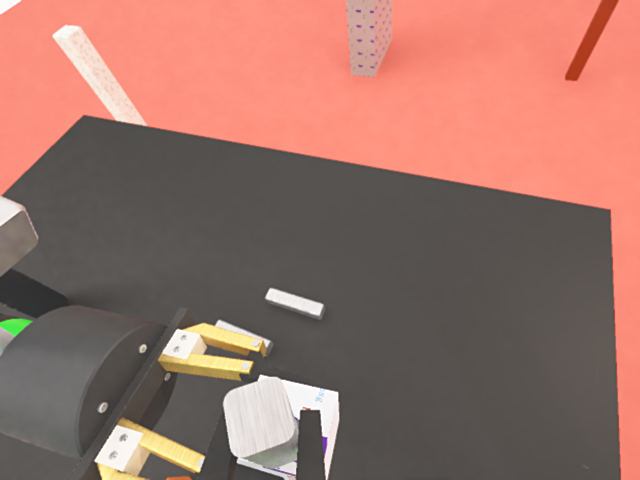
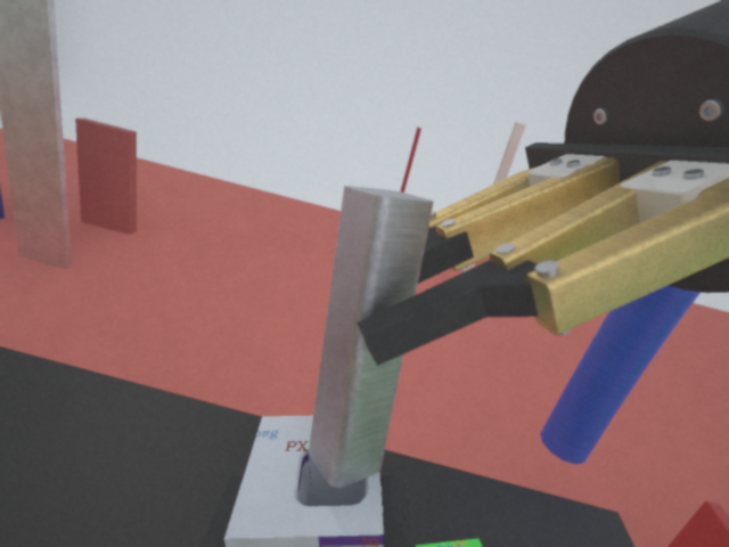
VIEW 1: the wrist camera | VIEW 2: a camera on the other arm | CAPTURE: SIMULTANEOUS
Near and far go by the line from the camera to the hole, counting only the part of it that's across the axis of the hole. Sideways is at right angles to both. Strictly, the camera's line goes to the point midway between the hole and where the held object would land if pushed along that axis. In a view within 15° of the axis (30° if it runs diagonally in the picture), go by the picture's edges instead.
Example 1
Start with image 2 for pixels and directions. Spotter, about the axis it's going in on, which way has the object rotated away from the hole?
Counterclockwise
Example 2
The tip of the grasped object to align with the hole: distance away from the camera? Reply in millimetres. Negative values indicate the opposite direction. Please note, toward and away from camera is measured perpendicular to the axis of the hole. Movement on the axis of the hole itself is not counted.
-3
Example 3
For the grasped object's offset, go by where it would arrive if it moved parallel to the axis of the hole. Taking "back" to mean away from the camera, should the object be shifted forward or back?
forward
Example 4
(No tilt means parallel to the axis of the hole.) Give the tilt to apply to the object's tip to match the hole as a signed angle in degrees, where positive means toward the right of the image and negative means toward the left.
+9°
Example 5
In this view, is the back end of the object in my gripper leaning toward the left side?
No
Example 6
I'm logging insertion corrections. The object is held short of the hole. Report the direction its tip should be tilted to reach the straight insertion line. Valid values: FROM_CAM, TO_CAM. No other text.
FROM_CAM
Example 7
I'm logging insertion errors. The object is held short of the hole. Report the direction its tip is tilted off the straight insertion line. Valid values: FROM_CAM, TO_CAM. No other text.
TO_CAM
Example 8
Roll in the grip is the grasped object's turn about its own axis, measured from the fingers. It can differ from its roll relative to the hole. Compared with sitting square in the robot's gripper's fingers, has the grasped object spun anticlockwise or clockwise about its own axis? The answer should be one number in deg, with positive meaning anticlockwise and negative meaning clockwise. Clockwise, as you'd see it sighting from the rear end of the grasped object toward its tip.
18
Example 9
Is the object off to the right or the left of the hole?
It's off to the right.
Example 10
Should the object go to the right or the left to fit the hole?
It should go to the left.
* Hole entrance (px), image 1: (277, 434)
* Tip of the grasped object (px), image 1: (281, 442)
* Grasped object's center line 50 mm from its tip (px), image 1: (269, 428)
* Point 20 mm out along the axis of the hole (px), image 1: (270, 419)
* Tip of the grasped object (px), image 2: (344, 458)
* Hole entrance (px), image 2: (332, 473)
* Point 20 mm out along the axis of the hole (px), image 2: (329, 421)
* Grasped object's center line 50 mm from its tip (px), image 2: (369, 306)
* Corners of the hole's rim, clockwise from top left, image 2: (303, 448), (365, 447), (366, 503), (294, 505)
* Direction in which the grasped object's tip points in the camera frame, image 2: [-0.15, 0.95, 0.28]
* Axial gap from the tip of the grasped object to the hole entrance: 2 mm
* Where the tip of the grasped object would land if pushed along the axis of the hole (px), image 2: (344, 463)
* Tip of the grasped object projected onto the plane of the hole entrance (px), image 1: (281, 443)
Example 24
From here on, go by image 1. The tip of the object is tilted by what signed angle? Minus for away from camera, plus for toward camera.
-11°
